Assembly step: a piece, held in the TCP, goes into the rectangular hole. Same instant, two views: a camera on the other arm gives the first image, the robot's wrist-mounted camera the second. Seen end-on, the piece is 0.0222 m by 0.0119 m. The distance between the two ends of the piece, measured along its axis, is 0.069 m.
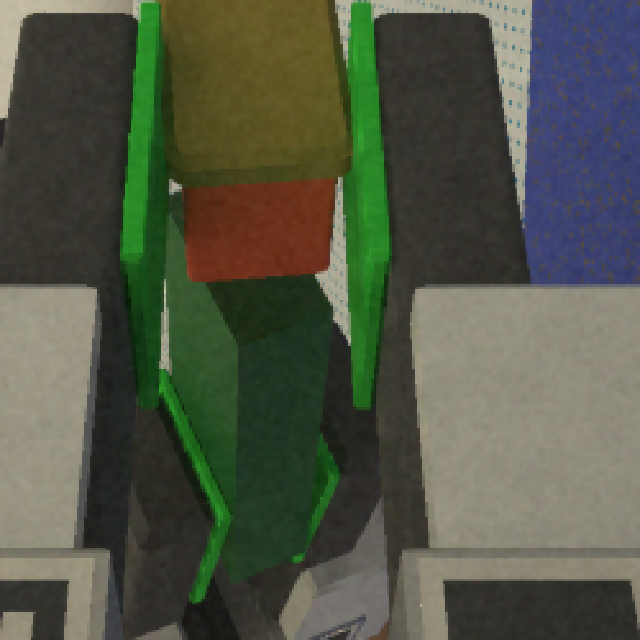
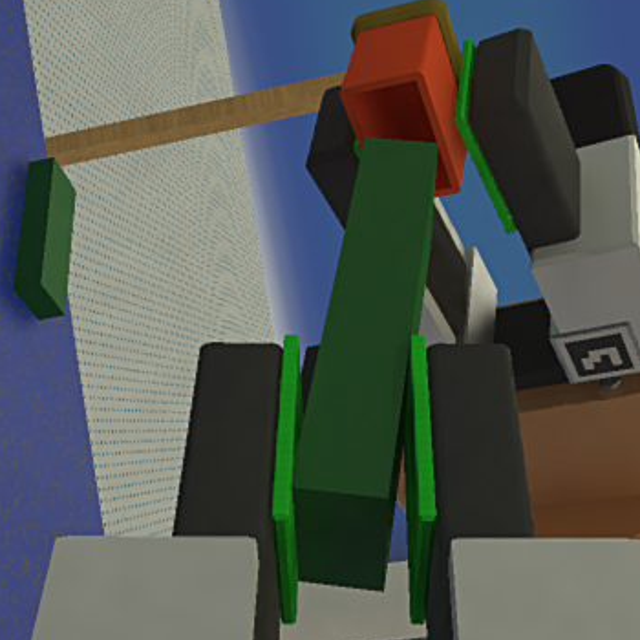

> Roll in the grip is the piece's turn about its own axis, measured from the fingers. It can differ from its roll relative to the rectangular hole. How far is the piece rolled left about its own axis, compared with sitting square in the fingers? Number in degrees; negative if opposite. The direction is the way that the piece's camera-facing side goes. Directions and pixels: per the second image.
0
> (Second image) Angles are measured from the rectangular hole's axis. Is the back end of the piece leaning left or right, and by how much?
Right, 2°
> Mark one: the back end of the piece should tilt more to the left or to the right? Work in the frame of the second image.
left
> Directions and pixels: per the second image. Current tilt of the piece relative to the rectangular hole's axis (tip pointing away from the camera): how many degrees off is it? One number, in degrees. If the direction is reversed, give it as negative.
-1
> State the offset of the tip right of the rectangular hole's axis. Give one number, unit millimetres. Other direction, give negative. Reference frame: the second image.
+1.6
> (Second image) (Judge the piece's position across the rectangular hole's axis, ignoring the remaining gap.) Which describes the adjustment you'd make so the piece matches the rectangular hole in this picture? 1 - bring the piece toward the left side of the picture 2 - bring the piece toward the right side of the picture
1
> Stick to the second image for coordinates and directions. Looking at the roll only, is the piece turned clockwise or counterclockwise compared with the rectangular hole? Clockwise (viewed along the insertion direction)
clockwise
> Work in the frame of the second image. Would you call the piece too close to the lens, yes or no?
No
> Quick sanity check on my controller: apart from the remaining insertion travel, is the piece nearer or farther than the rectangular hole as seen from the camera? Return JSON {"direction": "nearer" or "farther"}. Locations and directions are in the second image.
{"direction": "farther"}
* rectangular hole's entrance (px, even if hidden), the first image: (249, 176)
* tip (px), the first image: (245, 251)
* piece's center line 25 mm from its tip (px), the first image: (242, 358)
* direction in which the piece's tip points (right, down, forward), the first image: [0.02, -0.65, -0.76]
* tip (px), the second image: (399, 194)
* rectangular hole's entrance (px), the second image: (401, 142)
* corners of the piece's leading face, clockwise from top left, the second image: (365, 137), (438, 143), (430, 246), (364, 240)
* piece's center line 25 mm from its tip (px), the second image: (381, 297)
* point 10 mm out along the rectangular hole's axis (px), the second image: (393, 176)
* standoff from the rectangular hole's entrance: 12.2 mm
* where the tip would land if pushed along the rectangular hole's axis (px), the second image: (408, 152)
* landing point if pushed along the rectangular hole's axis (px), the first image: (245, 194)
